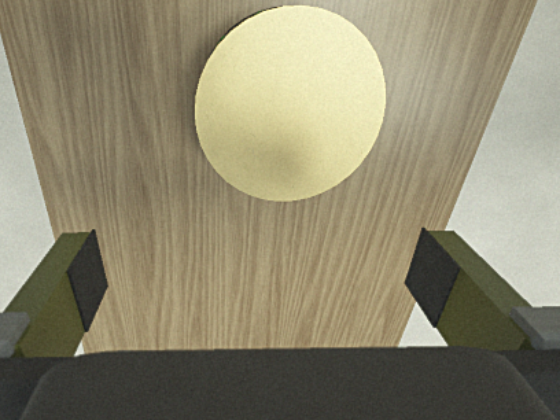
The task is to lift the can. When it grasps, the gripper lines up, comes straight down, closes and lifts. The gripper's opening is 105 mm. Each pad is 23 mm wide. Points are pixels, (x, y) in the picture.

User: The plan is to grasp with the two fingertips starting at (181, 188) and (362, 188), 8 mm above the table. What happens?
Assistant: A finger catches its edge, and pushes it aside.
